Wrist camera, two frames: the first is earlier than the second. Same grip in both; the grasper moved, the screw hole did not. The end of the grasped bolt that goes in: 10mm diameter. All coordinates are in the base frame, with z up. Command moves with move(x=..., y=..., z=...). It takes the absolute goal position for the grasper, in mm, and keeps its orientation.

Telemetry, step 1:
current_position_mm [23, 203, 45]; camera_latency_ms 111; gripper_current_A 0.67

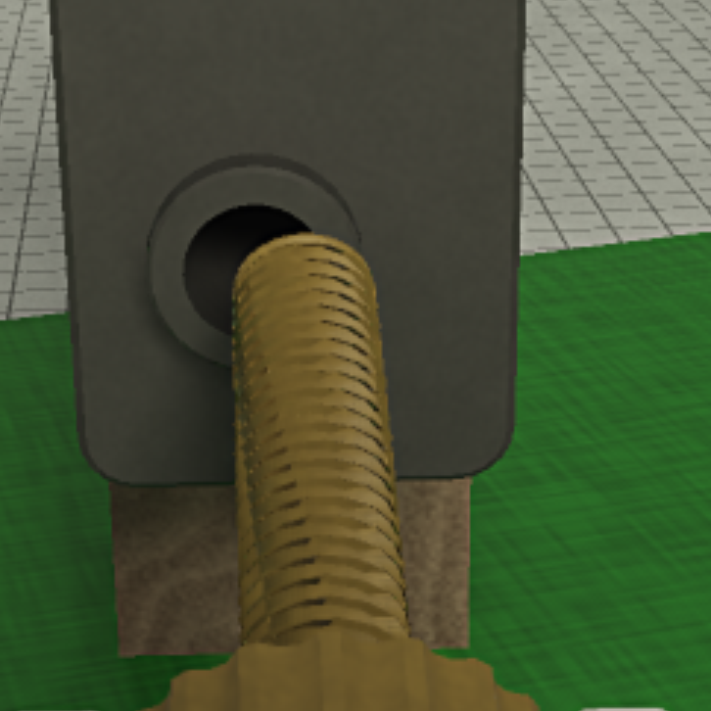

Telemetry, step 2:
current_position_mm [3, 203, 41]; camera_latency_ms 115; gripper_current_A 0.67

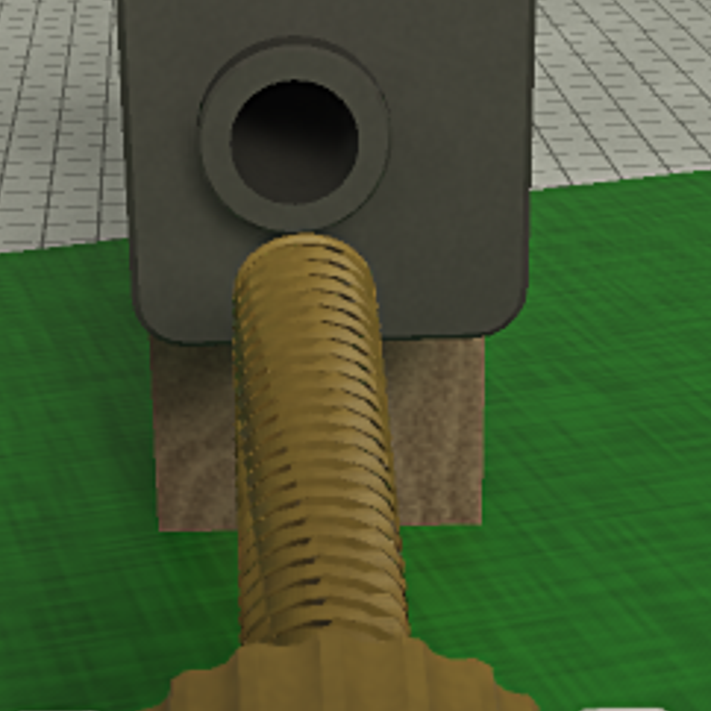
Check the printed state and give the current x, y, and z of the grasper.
[3, 203, 41]
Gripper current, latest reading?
0.67 A
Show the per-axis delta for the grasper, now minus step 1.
[-20, 0, -4]
